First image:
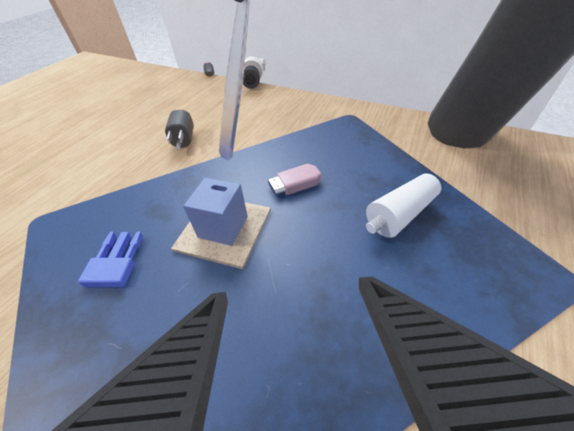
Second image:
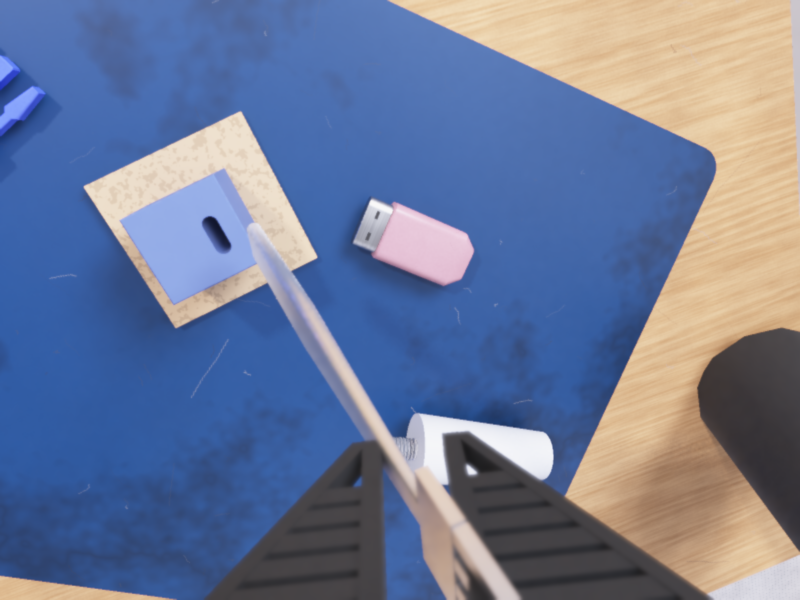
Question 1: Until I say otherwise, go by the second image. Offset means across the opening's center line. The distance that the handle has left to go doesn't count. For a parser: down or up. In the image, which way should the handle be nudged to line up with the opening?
down
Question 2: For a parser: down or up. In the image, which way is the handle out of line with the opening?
up
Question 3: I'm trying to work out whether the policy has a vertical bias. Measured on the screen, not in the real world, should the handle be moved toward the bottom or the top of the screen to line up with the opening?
Bottom
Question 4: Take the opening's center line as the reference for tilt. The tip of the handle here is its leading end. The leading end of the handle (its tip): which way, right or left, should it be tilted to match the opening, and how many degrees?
Right, 13°
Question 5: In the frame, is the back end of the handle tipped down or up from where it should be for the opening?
down
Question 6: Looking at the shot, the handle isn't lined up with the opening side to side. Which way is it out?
Right
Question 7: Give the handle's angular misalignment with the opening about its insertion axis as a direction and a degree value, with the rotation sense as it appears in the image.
clockwise 15 deg
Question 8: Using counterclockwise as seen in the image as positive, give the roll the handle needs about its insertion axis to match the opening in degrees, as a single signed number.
15
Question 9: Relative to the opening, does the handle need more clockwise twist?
No.
